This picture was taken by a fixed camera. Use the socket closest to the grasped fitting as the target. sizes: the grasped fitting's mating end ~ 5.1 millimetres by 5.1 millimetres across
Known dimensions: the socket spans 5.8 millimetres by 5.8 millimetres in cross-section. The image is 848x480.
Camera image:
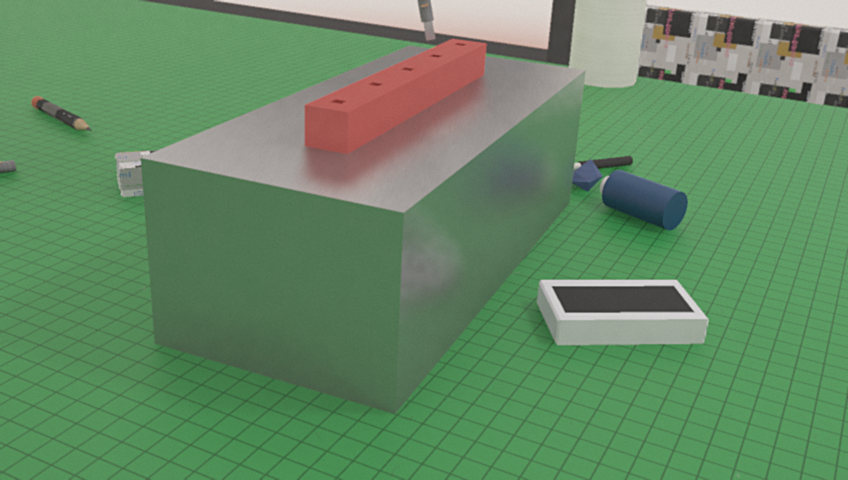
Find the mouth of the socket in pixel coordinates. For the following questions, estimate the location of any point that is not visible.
[435, 56]
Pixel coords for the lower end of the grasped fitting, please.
[430, 39]
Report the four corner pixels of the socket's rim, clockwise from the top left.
[429, 56], [433, 54], [442, 55], [438, 57]
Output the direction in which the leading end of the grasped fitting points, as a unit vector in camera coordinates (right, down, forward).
[0.18, 0.93, 0.31]
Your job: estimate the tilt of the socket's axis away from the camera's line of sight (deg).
78°
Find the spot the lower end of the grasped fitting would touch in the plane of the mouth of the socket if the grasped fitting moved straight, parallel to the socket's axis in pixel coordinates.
[429, 58]
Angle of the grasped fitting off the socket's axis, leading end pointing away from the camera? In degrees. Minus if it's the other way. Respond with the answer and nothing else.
-5
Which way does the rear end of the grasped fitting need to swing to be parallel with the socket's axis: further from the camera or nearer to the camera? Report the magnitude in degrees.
Nearer, 5°
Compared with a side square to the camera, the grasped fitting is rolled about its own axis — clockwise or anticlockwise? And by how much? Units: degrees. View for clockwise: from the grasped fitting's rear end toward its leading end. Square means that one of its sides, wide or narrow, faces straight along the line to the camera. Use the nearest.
Hard to tell from this view: somewhere between 18° clockwise and 33° anticlockwise. I'd look again from closer, or from another side.
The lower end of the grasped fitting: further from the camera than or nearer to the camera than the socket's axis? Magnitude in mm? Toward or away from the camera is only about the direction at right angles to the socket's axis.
Can't tell exactly from this view: somewhere between 15.0 mm nearer and 3.0 mm nearer. I'd look again from closer, or from another side.
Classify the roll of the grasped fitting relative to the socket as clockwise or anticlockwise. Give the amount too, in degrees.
Hard to tell from this view: probably between 8° anticlockwise and 59° anticlockwise. I'd look again from closer, or from another side.
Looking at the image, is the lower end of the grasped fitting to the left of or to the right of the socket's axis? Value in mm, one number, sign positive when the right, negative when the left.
-3.2
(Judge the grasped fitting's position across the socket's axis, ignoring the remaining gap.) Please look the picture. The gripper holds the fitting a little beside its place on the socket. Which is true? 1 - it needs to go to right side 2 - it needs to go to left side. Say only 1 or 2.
1
